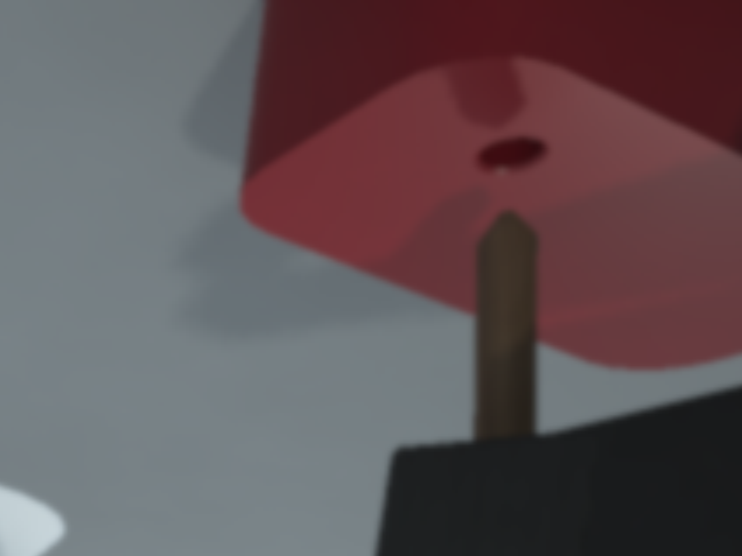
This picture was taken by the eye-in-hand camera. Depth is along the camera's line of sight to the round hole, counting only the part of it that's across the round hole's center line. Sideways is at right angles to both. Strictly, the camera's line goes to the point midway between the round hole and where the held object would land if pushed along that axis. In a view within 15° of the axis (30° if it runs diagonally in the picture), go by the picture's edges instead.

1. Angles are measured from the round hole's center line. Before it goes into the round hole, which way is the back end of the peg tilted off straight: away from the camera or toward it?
The back end is tilted 4° away from the camera.
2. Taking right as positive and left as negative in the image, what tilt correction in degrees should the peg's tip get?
3°
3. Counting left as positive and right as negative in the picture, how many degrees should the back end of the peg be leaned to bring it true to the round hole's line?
3°
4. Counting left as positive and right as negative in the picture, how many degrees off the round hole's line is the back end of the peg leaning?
-3°
